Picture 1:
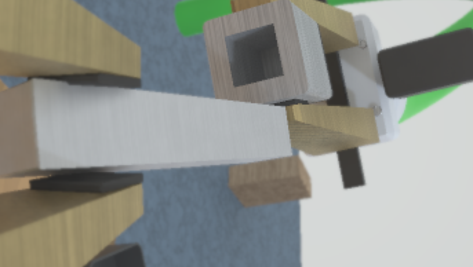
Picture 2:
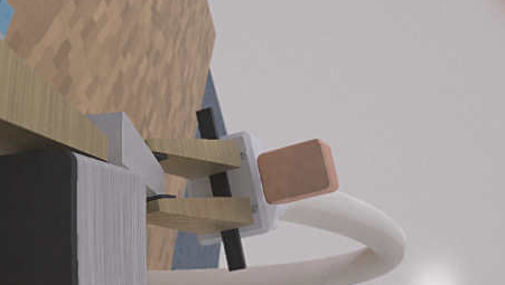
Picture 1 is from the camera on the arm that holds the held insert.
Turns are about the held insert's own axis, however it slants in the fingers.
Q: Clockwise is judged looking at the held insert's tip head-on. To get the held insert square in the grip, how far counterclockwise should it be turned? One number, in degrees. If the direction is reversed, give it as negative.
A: 10
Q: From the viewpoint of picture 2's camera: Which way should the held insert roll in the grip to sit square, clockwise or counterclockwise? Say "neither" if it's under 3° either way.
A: Counterclockwise
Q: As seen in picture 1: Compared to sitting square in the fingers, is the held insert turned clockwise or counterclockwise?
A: Counterclockwise
